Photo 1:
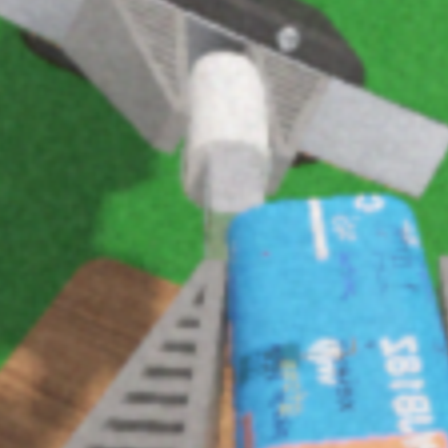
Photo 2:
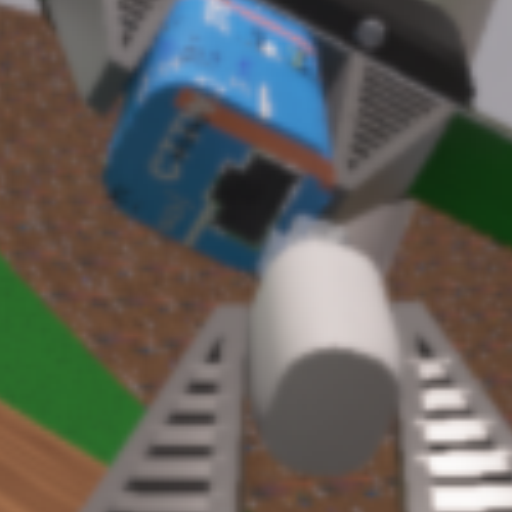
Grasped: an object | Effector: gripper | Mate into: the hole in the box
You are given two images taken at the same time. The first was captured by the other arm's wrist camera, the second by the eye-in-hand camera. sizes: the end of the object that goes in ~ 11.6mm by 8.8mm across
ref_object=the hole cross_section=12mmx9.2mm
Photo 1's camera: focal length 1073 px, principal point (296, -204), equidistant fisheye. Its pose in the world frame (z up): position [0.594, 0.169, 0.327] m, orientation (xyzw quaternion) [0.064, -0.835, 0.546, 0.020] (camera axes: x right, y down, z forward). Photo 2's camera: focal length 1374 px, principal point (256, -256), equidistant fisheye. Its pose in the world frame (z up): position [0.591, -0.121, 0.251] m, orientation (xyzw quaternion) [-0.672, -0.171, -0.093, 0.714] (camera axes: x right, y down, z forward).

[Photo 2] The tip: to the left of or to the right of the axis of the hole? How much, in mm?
Right, 6.0 mm
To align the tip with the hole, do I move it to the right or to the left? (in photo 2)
Left
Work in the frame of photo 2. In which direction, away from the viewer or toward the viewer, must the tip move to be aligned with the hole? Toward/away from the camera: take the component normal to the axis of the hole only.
Toward
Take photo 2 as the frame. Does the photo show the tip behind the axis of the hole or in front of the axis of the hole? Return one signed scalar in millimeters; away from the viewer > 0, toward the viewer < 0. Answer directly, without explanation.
5.9
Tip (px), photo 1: (229, 236)
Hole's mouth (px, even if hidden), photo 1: (283, 254)
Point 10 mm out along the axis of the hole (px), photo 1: (279, 212)
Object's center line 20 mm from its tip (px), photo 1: (225, 157)
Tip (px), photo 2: (305, 258)
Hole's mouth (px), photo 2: (256, 199)
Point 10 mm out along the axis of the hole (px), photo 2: (256, 230)
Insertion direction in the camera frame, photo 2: [-0.01, -0.07, 1.00]
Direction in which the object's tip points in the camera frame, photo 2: [-0.03, -0.04, 1.00]
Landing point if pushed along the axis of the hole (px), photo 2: (303, 237)
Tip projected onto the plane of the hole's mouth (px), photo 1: (230, 266)
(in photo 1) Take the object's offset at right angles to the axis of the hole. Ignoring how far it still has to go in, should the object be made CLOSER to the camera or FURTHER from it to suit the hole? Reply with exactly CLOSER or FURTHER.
CLOSER
